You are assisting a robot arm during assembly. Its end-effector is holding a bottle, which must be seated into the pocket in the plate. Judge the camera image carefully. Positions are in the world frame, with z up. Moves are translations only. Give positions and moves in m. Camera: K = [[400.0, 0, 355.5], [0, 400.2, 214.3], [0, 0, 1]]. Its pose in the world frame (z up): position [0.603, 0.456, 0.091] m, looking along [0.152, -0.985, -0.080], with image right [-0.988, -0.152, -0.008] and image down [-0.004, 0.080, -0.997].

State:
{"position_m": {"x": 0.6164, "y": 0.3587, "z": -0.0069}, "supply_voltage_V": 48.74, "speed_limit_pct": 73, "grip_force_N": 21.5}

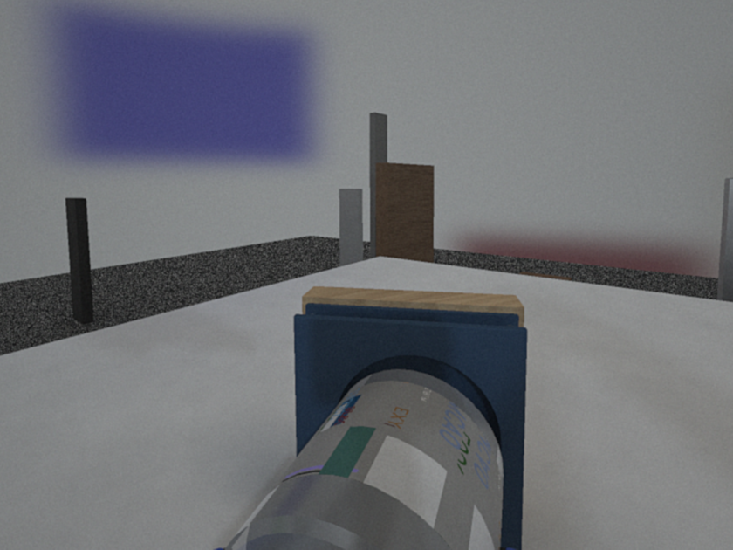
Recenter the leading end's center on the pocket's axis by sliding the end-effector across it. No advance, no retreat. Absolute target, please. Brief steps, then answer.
Now at {"x": 0.6164, "y": 0.3587, "z": -0.0069}
Move by {"x": 0.0001, "y": 0.0000, "z": 0.0003}
x: 0.6164 + 0.0001 = 0.6165
y: 0.3587 + 0.0000 = 0.3587
z: -0.0069 + 0.0003 = -0.0066
=> {"x": 0.6165, "y": 0.3587, "z": -0.0066}
